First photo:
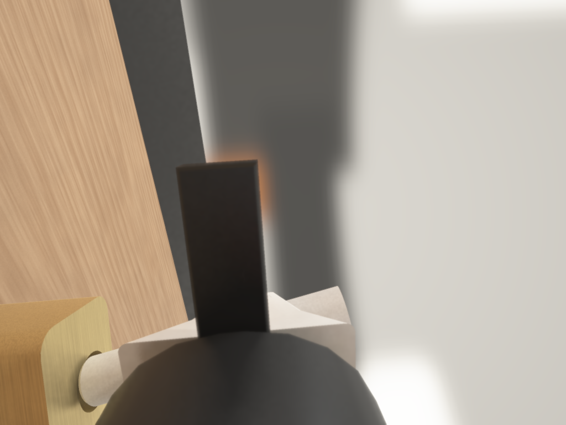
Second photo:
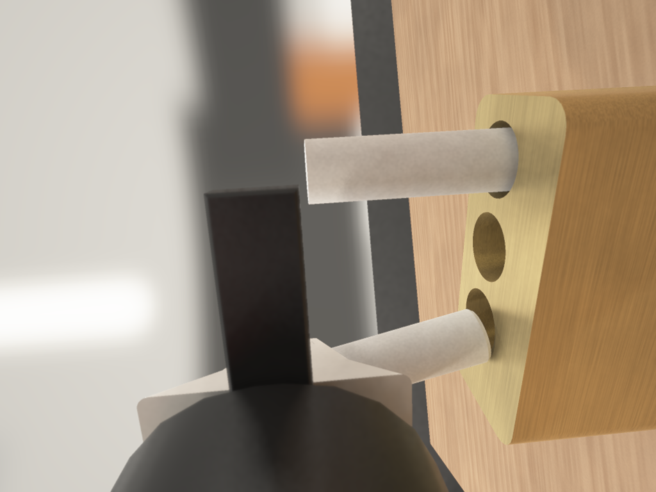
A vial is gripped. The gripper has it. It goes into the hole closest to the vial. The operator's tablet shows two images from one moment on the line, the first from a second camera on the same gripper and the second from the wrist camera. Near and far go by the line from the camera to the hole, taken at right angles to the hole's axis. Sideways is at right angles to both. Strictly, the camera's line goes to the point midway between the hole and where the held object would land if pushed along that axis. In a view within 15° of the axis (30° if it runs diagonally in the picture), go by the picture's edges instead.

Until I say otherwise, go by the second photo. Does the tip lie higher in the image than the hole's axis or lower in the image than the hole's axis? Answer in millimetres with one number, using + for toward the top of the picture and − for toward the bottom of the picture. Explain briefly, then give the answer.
Tip at (478, 334), hole at (479, 320)
Gap along the axis ≈ 1.5 mm
Pushed straight in, it lands at (484, 333)
Its miss has a component of 13.7 px toward the bottom of the picture
Scale that way ≈ 3.88 px/mm
Offset = 13.7 / 3.88 = 3.5 mm
So: -3.5

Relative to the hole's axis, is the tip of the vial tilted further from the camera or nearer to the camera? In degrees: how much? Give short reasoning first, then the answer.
If it were straight, the vial would be seen about 67° from end-on
It's seen about 73° from end-on
Its rear end leans 73 - 67 = 6° further from the camera, so its tip points nearer to the camera
So: Nearer, 6°

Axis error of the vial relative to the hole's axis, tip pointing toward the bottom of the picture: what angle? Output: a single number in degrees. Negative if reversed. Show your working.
Tip at (478, 334)
20 mm back along its center line: (405, 355)
If it were straight, that would be at (403, 340)
The difference has a component of 15.1 px toward the bottom of the picture
At about 3.98 px/mm, that's 15.1 / 3.98 = 3.8 mm
Its rear end leans asin(3.8 / 20) = 11° that way, so its tip points toward the top of the picture
So: -11

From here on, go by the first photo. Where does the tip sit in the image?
(92, 381)

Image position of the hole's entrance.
(93, 380)

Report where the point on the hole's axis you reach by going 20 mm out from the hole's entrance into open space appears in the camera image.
(158, 374)

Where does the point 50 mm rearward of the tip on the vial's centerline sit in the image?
(251, 335)

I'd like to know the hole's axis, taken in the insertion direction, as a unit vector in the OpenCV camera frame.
[-1.00, 0.07, -0.05]

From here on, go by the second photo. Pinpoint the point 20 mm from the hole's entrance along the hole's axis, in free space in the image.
(406, 326)

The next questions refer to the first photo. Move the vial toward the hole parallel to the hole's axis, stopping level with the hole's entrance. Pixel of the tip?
(87, 381)

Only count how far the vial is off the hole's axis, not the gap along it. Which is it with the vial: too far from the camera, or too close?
Too close to the camera, 4.0 mm.

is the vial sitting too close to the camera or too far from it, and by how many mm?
too close to the camera, 4.0 mm

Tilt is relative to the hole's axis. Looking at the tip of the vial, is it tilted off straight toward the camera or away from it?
Away

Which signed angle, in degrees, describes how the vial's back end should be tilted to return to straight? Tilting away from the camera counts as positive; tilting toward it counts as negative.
+8°
